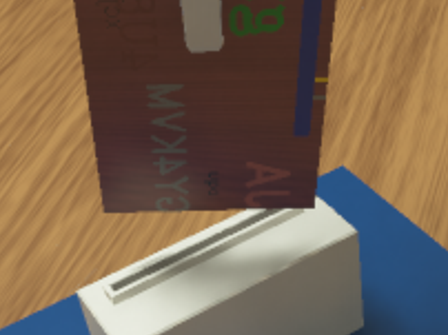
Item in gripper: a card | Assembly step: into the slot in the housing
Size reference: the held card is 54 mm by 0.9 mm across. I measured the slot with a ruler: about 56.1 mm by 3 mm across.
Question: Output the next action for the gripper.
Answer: Swing the card's rear end 6° to the left and 10° away from the viewer, pivoting on its tip. Roll it 29° anticlockwise, as seen from its rear end. Move the card 3 mm to the left and 3 mm away from the viewer. Then slide it straight in.
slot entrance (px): [206, 242]
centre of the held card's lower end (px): [210, 209]
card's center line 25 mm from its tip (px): [209, 140]
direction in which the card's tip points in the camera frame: [-0.07, 0.65, 0.76]
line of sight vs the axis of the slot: 49°
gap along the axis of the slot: 13 mm
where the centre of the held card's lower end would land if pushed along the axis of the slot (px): [217, 247]
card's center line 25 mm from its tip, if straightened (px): [195, 130]
